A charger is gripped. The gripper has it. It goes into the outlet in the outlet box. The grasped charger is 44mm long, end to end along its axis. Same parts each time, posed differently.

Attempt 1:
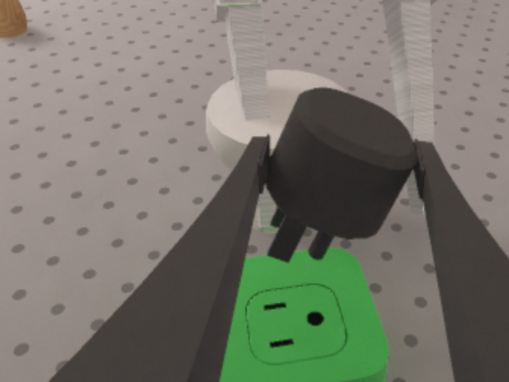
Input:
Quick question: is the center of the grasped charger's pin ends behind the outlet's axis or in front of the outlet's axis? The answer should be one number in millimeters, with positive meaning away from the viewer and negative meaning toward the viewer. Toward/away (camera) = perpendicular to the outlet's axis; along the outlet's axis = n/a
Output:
3
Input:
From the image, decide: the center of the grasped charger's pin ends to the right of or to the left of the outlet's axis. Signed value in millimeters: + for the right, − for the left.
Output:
0

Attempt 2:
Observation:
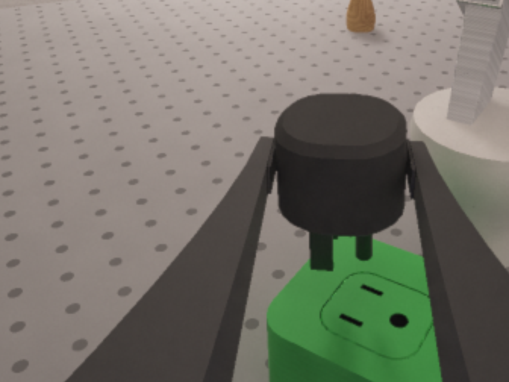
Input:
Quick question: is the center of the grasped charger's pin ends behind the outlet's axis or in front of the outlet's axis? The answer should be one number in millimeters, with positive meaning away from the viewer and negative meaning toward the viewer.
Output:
10
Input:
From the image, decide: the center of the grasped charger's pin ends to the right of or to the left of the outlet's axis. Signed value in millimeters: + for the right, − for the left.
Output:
-10

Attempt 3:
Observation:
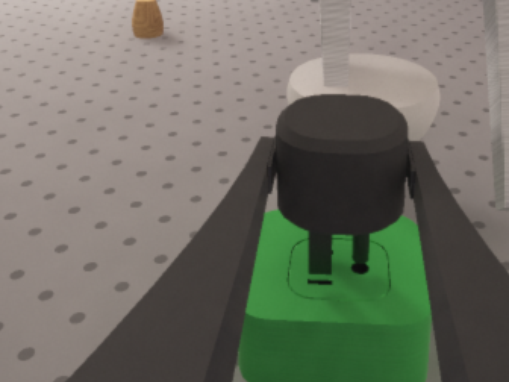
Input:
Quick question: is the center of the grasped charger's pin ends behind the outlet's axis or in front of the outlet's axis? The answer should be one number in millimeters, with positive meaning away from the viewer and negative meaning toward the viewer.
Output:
0
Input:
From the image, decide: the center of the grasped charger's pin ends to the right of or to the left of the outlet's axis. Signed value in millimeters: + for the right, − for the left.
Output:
0

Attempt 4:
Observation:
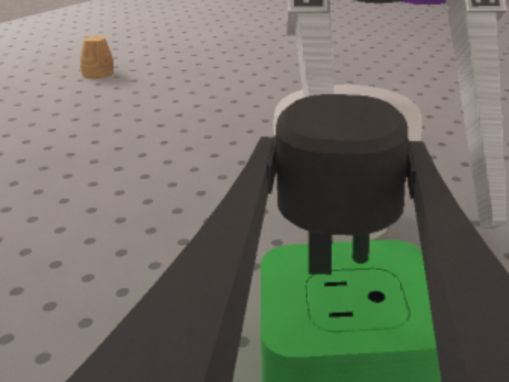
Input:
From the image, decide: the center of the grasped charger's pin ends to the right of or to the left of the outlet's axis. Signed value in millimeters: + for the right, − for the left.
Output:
-5

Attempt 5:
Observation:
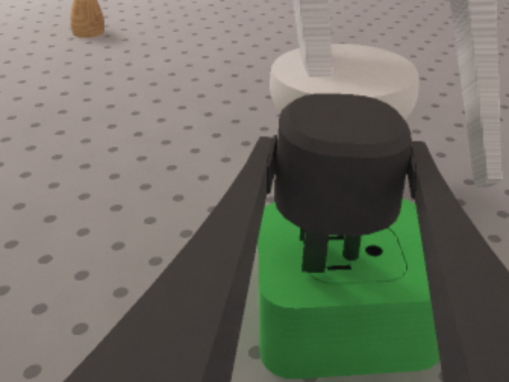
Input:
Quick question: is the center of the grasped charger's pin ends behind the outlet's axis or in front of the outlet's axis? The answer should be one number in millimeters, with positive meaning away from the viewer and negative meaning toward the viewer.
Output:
-3
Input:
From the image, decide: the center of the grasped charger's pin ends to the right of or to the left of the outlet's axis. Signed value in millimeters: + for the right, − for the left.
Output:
-7

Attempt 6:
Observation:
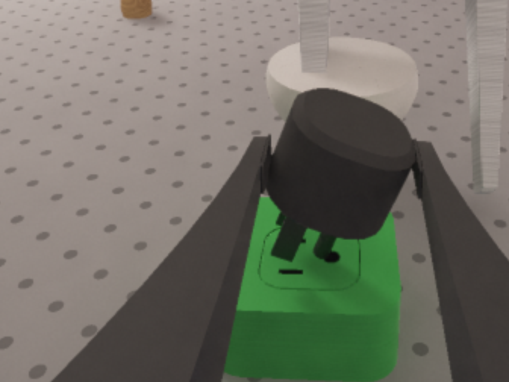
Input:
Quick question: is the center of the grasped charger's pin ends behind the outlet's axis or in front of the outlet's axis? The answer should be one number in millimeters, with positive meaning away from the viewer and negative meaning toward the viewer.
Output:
0
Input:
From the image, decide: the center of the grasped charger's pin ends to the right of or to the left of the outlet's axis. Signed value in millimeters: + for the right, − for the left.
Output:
-3

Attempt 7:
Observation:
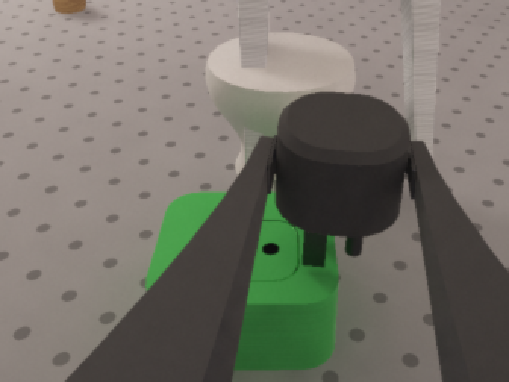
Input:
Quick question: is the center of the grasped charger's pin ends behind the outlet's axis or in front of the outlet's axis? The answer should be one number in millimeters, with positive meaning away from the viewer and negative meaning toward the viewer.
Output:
-1
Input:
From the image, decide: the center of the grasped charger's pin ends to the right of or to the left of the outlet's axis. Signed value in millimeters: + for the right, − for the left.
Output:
24

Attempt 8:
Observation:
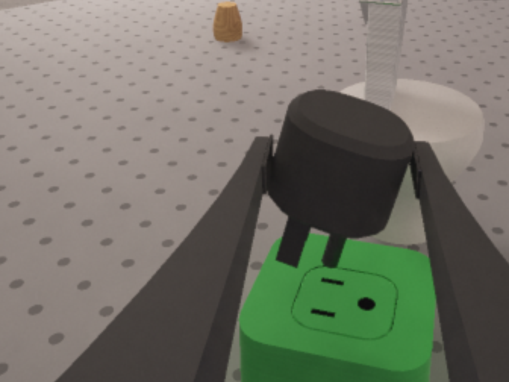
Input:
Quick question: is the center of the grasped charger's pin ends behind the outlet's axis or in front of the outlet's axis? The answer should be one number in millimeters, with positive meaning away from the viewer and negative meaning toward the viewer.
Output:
1
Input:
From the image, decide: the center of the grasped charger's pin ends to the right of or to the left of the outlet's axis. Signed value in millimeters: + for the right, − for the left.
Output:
-11
